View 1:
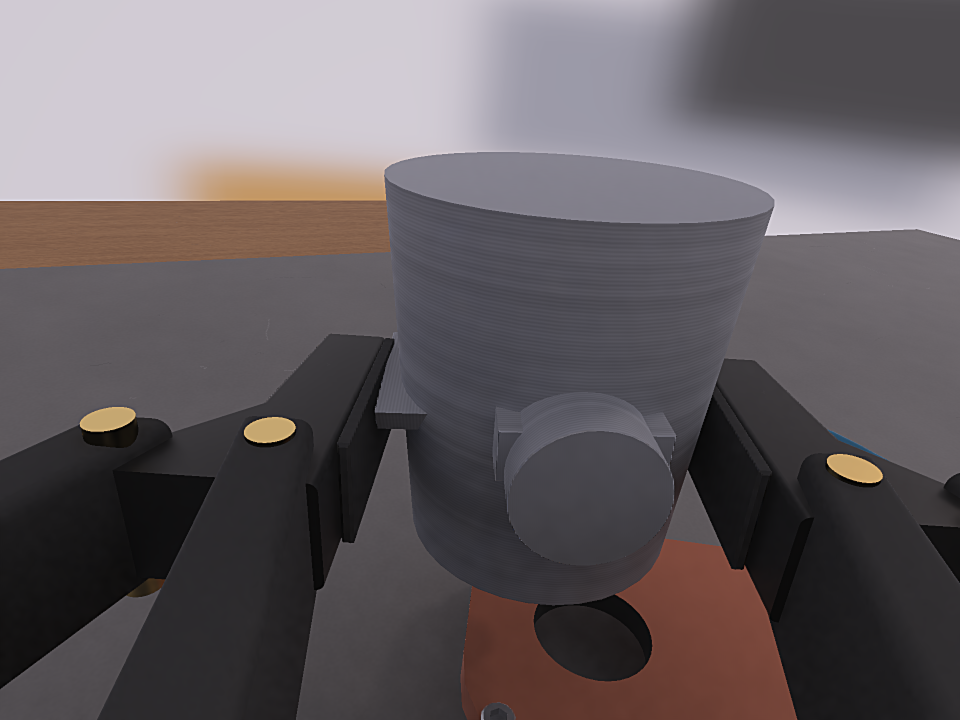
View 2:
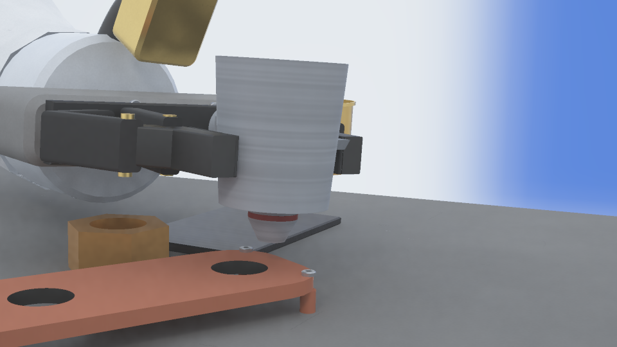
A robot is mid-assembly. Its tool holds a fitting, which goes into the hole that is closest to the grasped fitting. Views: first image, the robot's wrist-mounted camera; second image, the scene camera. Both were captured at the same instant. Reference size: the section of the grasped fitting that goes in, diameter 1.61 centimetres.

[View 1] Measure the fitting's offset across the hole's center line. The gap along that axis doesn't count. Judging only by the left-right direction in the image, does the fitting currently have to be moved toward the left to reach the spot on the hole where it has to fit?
No
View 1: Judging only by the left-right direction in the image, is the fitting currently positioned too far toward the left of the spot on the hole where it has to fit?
Yes
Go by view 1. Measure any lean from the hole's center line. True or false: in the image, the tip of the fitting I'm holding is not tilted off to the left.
True
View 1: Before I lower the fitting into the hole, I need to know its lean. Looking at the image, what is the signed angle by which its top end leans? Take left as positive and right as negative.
2.9°
